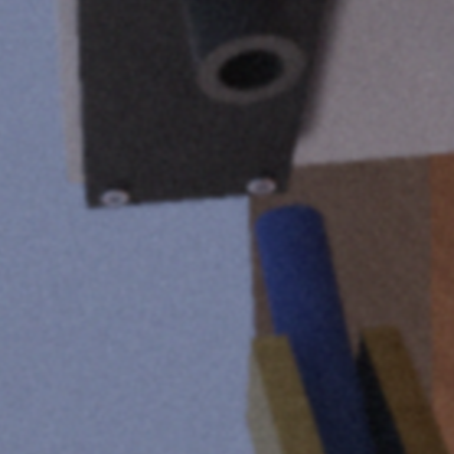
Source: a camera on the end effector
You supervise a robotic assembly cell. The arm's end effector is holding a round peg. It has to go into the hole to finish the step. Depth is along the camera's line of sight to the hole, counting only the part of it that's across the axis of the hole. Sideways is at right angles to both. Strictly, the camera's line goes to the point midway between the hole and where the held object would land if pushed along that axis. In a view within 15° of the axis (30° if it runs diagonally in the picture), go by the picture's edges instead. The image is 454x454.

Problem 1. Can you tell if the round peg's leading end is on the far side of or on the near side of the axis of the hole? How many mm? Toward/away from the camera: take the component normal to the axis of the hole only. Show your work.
Tip at (286, 213), hole at (250, 70)
Gap along the axis ≈ 24.3 mm
Pushed straight in, it lands at (252, 69)
Its miss has a component of 0.4 px to the near side
Scale that way ≈ 4.24 px/mm
Offset = 0.4 / 4.24 = 0.1 mm
=> Near side, 0.1 mm
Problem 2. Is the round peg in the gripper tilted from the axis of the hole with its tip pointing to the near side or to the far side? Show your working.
If it were straight, the round peg would be seen about 59° from end-on
It's seen about 73° from end-on
Its tail end leans 73 - 59 = 14° to the far side, so its tip points to the near side
=> Near side
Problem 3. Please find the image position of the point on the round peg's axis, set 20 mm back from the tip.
(318, 366)
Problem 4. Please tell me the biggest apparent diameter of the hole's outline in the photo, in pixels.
68 px
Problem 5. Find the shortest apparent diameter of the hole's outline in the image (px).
40 px
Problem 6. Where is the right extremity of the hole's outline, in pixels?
(284, 63)
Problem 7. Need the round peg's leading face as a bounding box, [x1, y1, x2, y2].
[260, 204, 313, 222]
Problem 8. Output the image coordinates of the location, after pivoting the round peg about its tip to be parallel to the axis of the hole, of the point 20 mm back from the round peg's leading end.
(321, 354)
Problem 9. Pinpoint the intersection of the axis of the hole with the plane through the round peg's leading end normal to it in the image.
(285, 214)
